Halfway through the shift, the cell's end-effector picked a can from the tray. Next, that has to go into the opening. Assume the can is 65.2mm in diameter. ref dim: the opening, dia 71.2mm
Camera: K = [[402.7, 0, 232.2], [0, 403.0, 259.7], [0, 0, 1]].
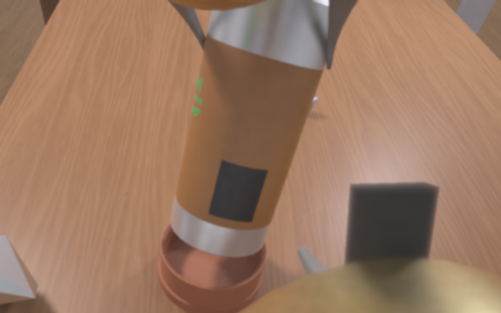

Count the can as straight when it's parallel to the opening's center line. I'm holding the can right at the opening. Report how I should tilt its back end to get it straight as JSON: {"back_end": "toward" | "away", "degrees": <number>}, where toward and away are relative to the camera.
{"back_end": "toward", "degrees": 19}

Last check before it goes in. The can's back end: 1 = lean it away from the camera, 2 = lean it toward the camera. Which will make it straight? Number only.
2

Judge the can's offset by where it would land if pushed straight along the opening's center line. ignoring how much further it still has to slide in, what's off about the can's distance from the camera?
it's too close

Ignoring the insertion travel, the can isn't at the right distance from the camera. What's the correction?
Move it farther from the camera.

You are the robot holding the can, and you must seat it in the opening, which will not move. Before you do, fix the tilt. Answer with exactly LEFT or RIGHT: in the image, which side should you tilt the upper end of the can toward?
LEFT

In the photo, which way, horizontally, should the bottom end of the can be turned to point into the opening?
Right
